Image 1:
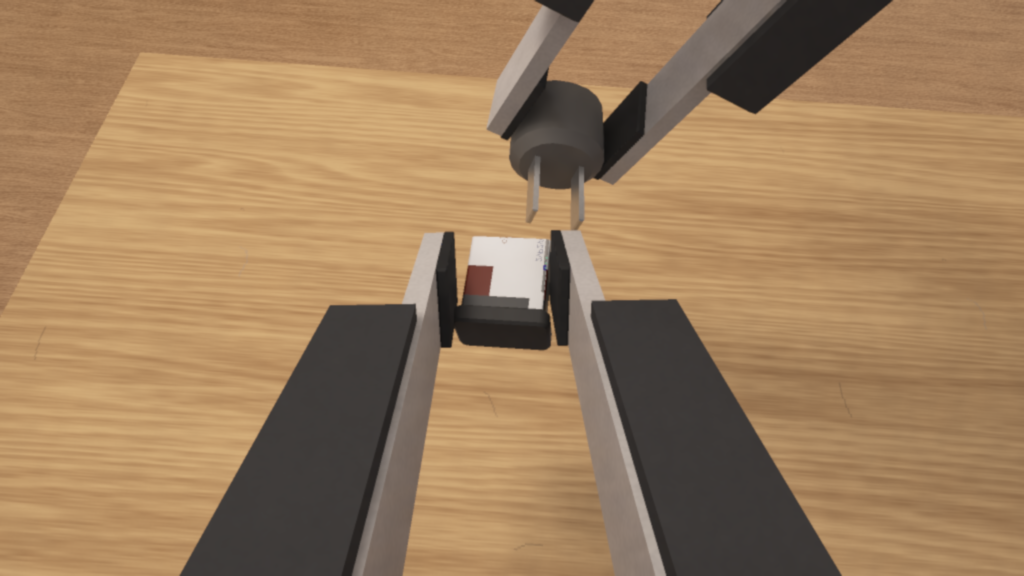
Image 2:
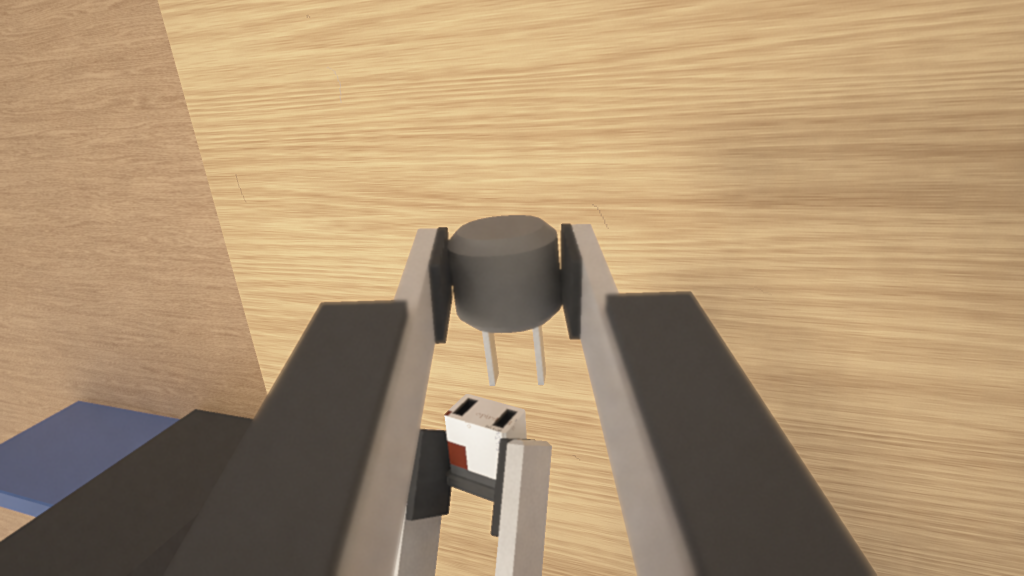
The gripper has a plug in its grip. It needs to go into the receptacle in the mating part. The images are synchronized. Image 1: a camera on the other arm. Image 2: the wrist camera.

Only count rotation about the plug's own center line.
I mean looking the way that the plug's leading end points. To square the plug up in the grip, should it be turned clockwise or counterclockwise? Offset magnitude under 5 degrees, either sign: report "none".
Counterclockwise
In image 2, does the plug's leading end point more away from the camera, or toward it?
Away
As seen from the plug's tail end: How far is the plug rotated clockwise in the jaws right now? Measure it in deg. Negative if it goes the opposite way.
9
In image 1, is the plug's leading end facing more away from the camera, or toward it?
Toward
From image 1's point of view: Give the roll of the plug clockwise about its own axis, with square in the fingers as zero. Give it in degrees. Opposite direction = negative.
-9
